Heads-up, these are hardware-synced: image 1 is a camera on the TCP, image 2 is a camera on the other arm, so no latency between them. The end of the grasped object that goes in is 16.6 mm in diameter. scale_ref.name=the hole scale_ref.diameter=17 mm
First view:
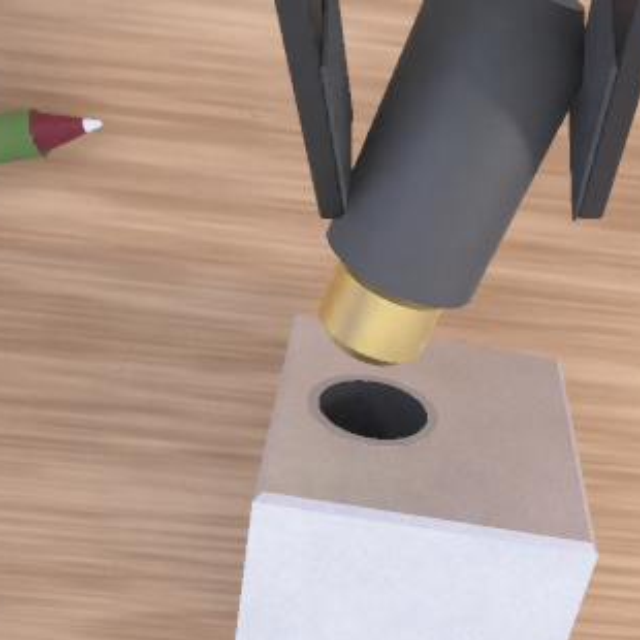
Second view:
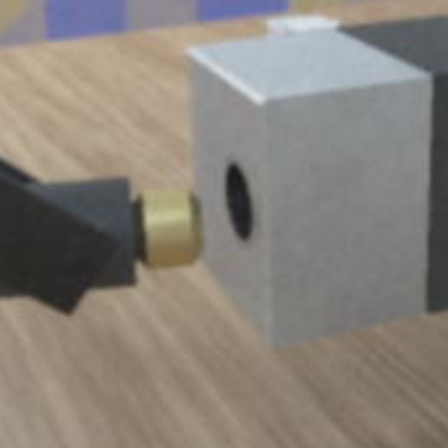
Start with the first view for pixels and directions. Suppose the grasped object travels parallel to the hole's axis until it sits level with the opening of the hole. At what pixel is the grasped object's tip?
[353, 398]

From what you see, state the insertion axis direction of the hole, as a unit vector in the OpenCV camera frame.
[-0.19, 0.80, 0.57]

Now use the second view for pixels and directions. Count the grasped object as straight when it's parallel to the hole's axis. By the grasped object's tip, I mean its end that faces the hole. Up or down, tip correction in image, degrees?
Up 5°

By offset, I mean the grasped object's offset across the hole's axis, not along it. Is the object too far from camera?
No

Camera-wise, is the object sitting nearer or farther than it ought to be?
nearer

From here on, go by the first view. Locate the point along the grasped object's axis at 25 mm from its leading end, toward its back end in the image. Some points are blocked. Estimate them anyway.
[432, 194]

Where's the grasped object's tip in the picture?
[363, 343]

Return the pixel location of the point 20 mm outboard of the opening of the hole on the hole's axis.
[395, 290]

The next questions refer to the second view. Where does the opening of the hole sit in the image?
[238, 201]

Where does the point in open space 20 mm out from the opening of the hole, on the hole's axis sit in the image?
[148, 217]

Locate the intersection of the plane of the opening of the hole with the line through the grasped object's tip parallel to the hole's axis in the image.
[244, 217]

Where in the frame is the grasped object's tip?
[201, 225]

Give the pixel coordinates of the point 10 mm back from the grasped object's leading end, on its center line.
[152, 229]

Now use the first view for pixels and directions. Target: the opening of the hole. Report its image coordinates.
[373, 409]

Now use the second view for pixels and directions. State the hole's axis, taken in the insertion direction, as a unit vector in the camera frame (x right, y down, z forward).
[0.92, -0.14, 0.38]

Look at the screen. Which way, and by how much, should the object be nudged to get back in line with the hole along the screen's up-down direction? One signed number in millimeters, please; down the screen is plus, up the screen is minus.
-3 mm

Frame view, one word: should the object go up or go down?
up

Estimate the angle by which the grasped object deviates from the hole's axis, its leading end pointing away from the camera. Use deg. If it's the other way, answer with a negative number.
-12

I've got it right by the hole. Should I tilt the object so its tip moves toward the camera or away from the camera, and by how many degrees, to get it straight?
Tip away from the camera, 12°
